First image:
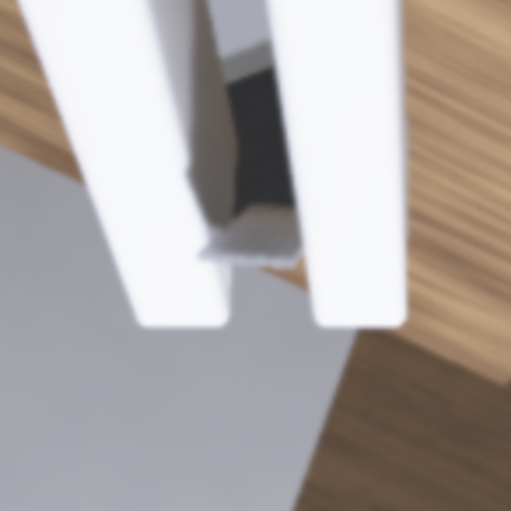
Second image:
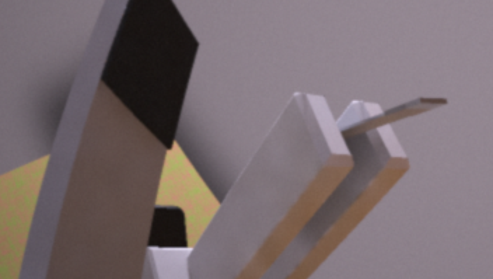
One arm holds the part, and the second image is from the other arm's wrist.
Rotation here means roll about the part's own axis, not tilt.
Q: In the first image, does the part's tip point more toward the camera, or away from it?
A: Away
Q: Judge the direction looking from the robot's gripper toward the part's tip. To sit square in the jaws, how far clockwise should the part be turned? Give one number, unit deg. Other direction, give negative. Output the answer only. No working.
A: -4
